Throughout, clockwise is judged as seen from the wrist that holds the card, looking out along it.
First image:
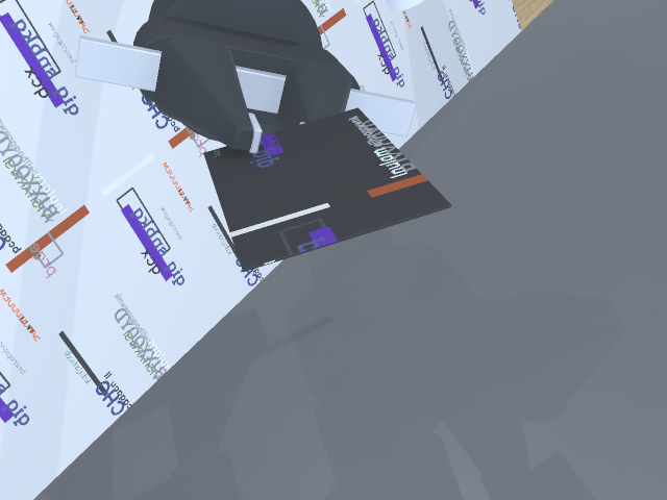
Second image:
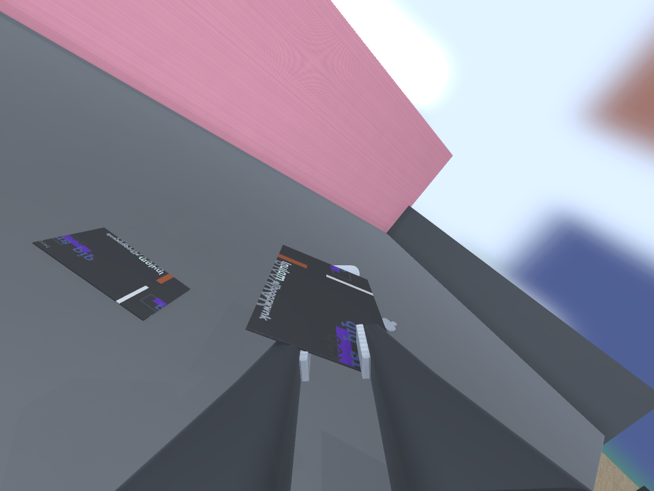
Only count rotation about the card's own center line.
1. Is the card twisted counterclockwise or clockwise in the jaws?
Clockwise
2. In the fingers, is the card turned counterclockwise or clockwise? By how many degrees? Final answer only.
26.7 degrees clockwise
